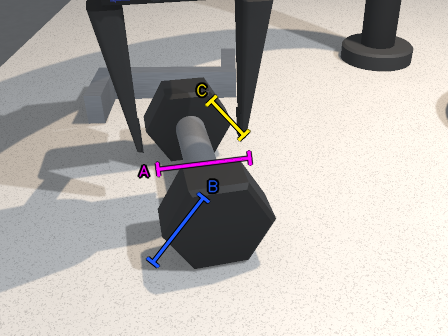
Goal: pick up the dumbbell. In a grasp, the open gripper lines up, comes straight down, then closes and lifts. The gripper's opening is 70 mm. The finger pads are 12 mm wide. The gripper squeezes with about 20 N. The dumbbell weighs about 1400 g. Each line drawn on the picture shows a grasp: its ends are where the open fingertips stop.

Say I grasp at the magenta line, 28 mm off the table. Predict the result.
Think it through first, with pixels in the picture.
Open fingertips: (158, 169) and (249, 158)
Way in: clear.
The fingers overlap it by 16 mm from their tips.
Width at the pads: 23 mm
Once gripped, the pads press on it head-on.
Weight: about 1400 g
Center of mass: (199, 159), 1 mm horizontally from the middle of where it's gripped
The pads can hold that.
Answer: It's held firmly, and lifts cleanly.
